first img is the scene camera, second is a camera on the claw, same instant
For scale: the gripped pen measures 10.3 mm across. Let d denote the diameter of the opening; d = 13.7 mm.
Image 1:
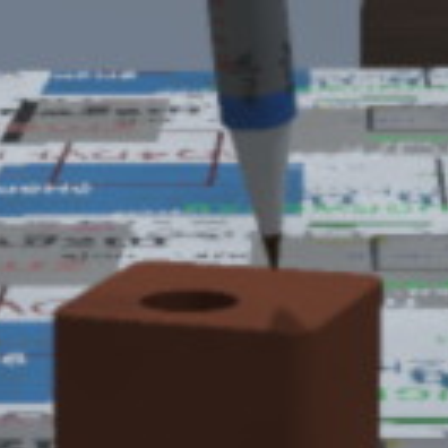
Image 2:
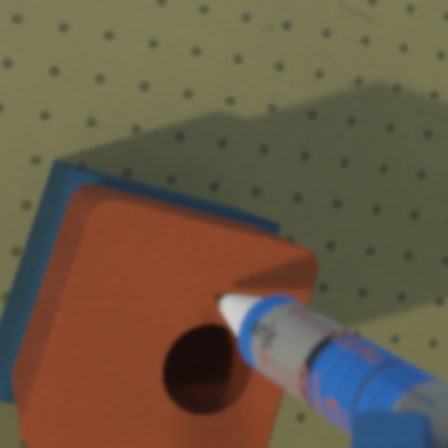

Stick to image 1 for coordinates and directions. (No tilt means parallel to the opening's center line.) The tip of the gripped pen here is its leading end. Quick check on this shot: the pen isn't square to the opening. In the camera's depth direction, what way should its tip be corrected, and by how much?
Toward the camera, 11°
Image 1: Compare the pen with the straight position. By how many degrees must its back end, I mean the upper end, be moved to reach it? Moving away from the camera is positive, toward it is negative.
+11°
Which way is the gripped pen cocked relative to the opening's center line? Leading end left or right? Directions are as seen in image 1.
right
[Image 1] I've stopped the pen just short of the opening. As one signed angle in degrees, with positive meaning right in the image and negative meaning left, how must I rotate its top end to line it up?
6°
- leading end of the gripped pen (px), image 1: [274, 267]
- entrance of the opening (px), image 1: [189, 301]
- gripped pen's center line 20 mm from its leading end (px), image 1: [259, 127]
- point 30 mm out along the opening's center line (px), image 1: [190, 78]
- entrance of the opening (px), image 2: [207, 369]
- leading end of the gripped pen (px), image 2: [216, 296]
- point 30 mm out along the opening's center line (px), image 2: [247, 412]
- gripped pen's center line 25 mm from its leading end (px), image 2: [284, 338]
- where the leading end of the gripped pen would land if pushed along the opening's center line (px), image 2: [211, 292]
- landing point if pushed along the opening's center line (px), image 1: [274, 301]
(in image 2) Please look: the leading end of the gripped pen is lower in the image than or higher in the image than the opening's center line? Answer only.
higher
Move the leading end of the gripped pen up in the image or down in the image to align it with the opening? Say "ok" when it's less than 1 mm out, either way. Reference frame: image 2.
down
